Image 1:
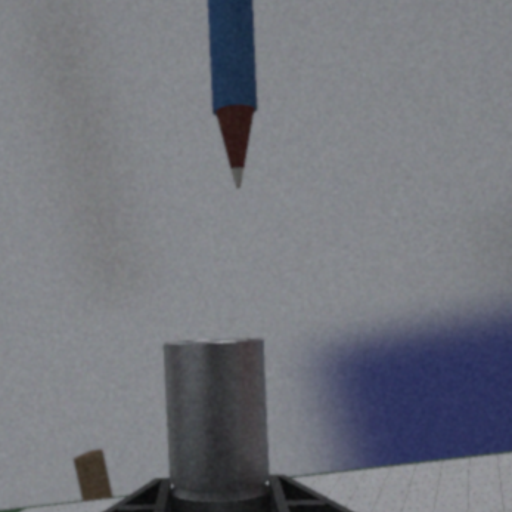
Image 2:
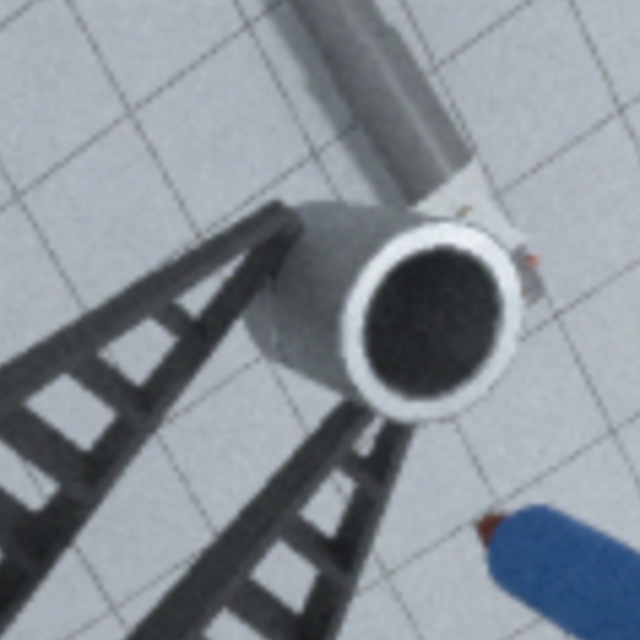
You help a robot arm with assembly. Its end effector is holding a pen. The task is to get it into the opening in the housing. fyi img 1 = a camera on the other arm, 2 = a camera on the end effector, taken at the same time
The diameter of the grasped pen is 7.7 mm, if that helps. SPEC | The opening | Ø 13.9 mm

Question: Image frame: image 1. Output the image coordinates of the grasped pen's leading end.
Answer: (238, 188)

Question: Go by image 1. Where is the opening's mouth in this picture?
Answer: (213, 339)

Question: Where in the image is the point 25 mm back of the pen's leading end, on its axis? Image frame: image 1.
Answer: (231, 40)

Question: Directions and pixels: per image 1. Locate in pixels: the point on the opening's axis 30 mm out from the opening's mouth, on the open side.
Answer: (205, 183)

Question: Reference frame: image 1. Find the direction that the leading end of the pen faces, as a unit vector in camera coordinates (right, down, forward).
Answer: [0.05, 1.00, 0.04]

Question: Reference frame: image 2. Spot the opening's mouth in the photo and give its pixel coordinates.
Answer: (432, 325)

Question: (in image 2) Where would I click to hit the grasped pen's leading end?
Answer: (475, 518)

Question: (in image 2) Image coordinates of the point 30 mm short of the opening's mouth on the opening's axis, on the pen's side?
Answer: (550, 363)

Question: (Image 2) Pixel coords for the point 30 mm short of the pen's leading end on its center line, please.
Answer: (615, 600)

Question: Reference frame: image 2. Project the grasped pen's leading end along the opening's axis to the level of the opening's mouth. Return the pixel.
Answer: (386, 467)

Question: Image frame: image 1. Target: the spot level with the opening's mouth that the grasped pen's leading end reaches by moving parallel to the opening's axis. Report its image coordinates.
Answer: (244, 340)

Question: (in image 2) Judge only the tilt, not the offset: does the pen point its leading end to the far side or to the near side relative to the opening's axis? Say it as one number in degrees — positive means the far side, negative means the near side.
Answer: 0

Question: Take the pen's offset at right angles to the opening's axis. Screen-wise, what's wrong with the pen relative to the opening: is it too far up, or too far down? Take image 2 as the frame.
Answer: It's too far down on the screen.

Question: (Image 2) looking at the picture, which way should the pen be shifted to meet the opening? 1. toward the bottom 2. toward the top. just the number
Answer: 2
